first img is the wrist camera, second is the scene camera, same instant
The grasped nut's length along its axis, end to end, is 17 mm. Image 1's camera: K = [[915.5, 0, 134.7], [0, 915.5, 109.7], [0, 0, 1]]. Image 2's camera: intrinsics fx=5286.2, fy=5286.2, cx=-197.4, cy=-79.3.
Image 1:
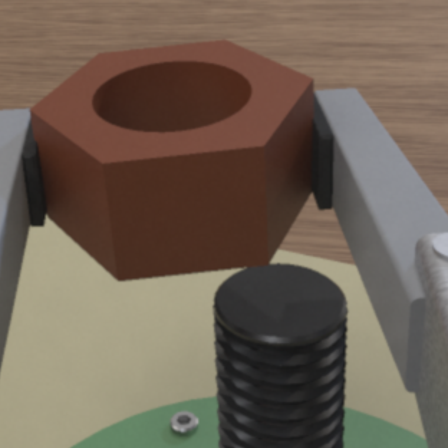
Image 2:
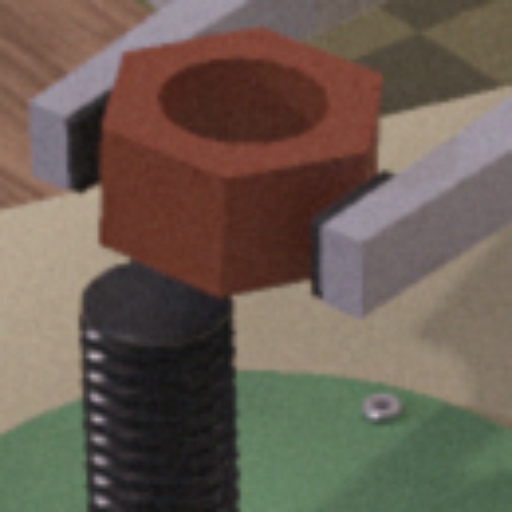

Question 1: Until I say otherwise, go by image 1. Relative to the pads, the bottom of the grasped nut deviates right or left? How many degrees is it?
2° right
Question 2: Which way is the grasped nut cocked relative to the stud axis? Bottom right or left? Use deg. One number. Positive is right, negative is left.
1
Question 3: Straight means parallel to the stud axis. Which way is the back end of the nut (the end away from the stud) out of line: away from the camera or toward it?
Toward it
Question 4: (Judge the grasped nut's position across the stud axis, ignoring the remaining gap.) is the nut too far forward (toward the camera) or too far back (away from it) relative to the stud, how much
too far forward, 1.5 mm
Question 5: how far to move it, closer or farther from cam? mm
farther, 1.5 mm
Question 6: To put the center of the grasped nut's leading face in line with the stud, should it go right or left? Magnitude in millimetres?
13.4 mm right
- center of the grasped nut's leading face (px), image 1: (181, 204)
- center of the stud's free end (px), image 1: (279, 297)
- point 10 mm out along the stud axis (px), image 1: (279, 238)
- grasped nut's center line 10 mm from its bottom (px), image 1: (175, 141)
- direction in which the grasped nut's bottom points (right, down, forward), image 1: [0.10, 0.89, 0.45]
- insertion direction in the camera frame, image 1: [0.07, 0.91, 0.40]
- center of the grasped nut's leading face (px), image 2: (238, 219)
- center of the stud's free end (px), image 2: (155, 297)
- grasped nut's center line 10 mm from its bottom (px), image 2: (241, 150)
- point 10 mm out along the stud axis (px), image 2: (153, 230)
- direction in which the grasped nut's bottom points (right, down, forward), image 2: [0.00, 0.88, 0.48]
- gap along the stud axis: 16.7 mm
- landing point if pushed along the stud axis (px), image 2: (241, 333)
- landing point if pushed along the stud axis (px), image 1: (186, 305)
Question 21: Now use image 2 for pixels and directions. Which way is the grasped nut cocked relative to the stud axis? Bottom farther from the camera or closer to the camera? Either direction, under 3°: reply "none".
none
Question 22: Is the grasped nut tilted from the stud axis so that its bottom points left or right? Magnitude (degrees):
3° left
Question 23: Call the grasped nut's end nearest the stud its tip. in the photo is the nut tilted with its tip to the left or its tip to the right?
left
